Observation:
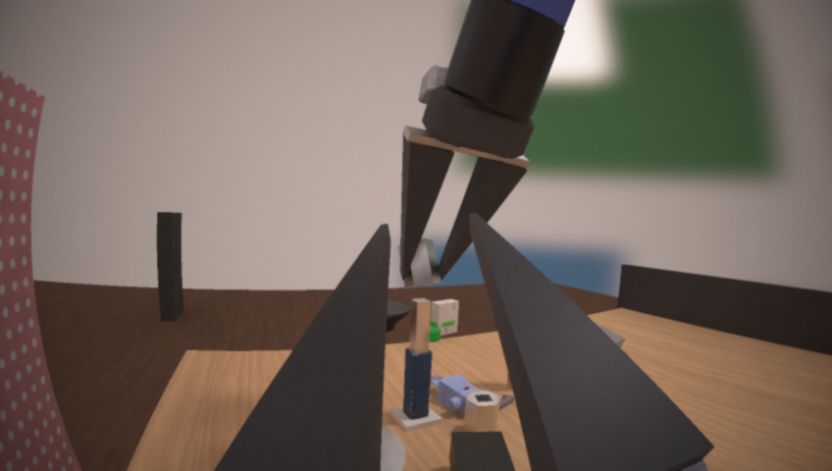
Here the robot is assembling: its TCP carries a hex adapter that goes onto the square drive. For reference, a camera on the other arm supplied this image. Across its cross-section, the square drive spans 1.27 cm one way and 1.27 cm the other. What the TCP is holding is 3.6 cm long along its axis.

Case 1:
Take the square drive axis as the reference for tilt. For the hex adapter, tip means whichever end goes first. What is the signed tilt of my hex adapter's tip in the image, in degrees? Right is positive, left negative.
13°
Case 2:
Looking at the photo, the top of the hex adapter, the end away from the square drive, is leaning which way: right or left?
left
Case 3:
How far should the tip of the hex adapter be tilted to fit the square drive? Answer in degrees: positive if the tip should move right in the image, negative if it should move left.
-13°
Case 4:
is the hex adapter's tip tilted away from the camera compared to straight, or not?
no
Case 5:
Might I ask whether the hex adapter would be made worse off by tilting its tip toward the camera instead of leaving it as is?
Yes
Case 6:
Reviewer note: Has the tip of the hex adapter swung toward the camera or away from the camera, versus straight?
The tip has swung 13° toward the camera.
